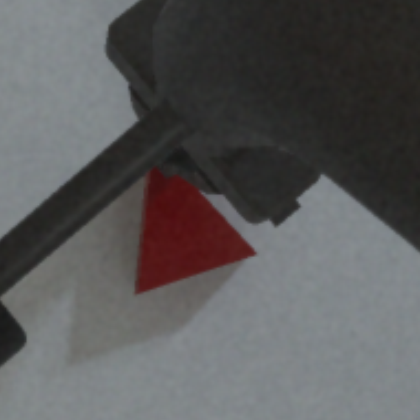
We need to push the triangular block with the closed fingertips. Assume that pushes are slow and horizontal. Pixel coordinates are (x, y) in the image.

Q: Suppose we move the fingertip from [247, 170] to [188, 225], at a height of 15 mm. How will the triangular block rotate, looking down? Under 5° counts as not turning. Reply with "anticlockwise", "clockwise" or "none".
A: none
